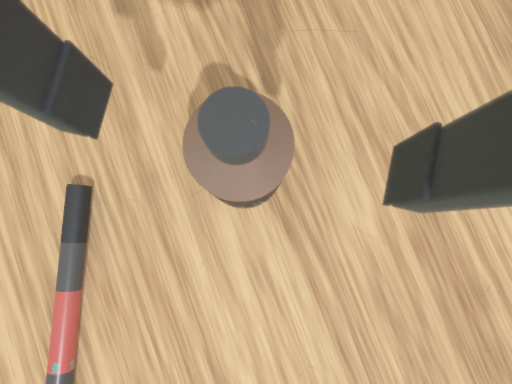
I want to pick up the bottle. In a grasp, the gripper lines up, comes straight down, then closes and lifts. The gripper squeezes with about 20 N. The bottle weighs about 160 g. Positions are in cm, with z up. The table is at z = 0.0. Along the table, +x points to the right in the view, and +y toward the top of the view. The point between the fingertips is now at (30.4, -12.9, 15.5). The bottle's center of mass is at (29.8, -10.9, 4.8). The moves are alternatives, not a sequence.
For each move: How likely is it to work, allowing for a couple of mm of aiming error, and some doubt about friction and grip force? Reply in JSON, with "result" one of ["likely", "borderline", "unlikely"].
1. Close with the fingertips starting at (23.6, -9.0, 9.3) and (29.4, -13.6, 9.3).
{"result": "unlikely"}
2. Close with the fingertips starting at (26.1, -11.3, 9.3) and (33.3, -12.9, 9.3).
{"result": "borderline"}
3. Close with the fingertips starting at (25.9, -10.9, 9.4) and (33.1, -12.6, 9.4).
{"result": "likely"}
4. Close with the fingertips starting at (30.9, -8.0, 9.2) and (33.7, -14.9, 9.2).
{"result": "unlikely"}
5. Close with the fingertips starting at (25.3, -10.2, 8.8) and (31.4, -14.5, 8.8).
{"result": "unlikely"}
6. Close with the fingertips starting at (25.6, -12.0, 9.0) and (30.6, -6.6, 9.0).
{"result": "unlikely"}
